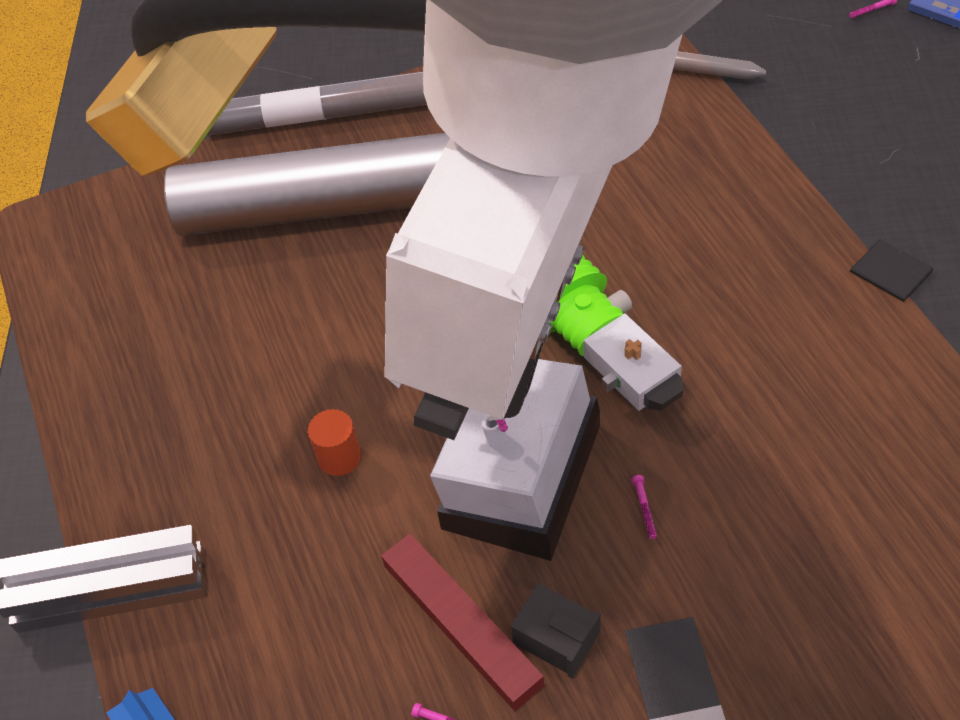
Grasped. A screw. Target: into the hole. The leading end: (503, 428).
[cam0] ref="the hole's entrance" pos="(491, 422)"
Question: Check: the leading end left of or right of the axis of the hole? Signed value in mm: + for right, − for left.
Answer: 3.4
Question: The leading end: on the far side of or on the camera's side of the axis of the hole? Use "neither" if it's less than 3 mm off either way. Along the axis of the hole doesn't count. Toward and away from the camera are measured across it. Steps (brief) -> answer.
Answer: Leading end at (503, 428), hole at (491, 422)
Gap along the axis ≈ 0.3 mm
Pushed straight in, it lands at (504, 429)
Its miss has a component of 10.2 px towards the camera
Scale that way ≈ 2.24 px/mm
Offset = 10.2 / 2.24 = 4.6 mm
So: camera's side
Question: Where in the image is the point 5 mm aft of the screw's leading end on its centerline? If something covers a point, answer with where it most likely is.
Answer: (500, 421)
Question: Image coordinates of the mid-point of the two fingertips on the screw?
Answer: (492, 403)
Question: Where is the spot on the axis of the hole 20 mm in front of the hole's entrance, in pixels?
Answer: (479, 388)
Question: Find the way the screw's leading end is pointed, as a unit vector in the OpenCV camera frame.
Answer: [0.24, 0.56, 0.79]
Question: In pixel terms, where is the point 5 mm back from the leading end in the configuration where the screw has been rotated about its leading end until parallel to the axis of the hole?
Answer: (501, 420)
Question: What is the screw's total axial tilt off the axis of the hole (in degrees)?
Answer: 5 degrees
